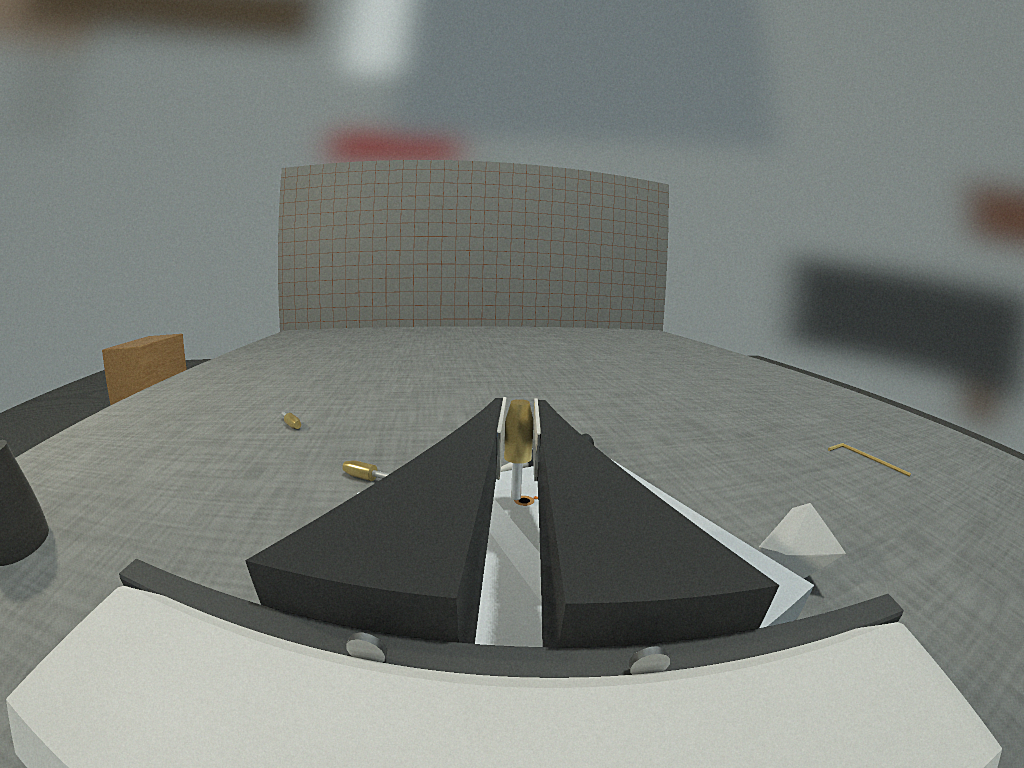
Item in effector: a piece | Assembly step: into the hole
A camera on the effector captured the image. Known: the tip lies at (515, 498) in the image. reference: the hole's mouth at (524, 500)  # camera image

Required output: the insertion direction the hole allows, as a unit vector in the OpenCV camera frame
[-0.03, 0.97, 0.25]
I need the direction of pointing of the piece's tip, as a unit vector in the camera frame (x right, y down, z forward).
[-0.04, 0.97, 0.25]
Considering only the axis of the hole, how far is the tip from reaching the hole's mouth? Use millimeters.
1.6 mm
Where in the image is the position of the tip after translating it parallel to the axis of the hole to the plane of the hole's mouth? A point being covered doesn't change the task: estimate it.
(515, 501)
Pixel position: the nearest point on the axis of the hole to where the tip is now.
(524, 497)
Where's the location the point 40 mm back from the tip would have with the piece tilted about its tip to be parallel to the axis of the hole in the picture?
(519, 402)
